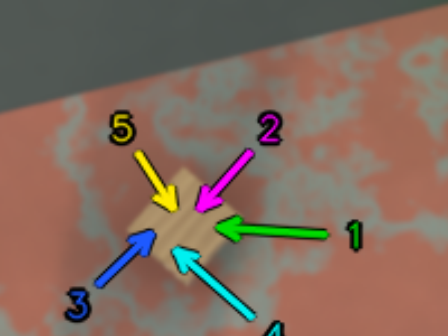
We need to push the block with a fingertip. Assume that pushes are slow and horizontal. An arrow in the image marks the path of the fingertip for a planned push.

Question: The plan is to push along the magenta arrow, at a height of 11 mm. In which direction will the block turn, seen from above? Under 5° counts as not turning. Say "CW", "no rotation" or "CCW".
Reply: no rotation
